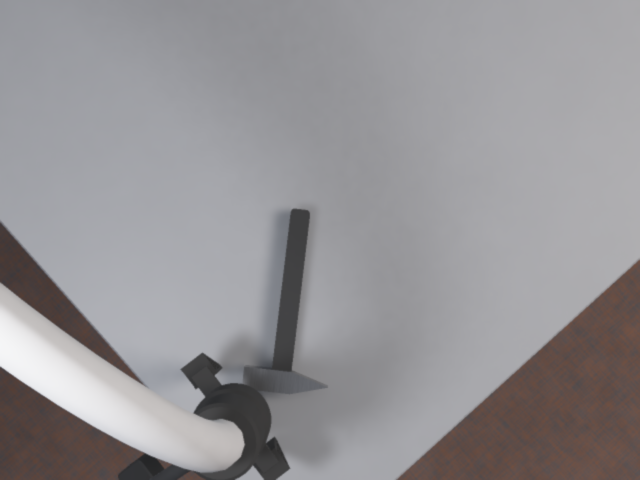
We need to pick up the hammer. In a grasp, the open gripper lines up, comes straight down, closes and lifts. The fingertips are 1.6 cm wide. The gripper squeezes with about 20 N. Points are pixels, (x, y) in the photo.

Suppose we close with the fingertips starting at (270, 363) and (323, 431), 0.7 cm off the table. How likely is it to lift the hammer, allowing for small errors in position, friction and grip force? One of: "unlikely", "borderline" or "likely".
unlikely
